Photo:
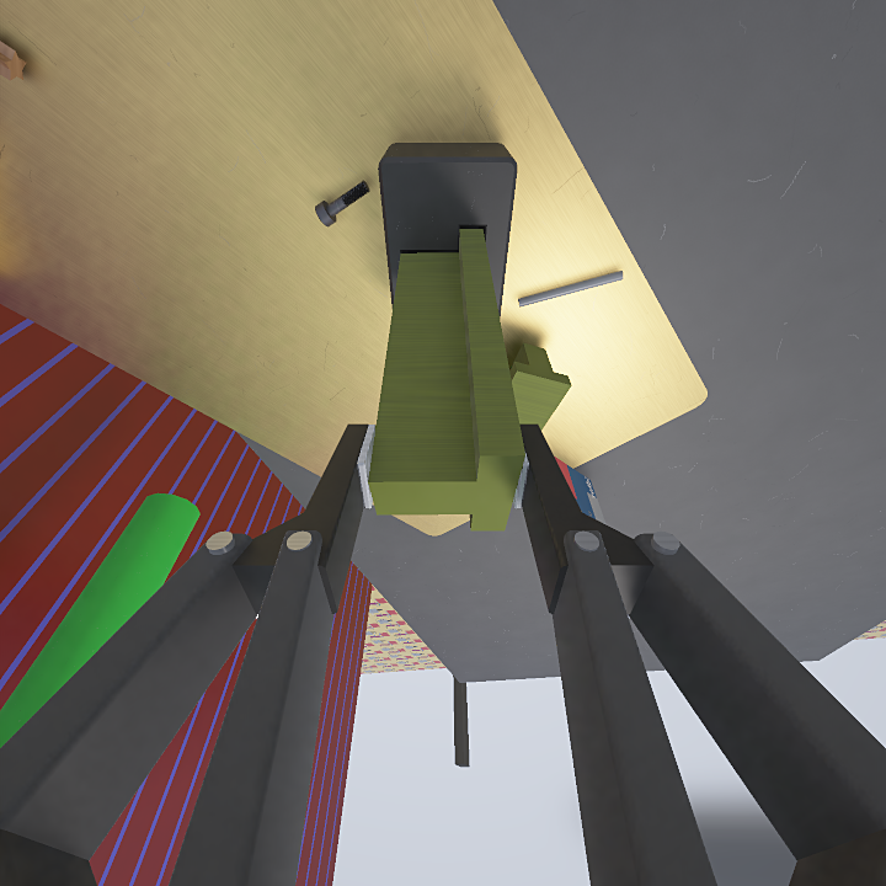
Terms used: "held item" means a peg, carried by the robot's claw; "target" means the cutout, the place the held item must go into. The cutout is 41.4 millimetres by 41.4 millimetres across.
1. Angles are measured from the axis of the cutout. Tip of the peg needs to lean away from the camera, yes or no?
Yes
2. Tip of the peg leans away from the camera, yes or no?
No
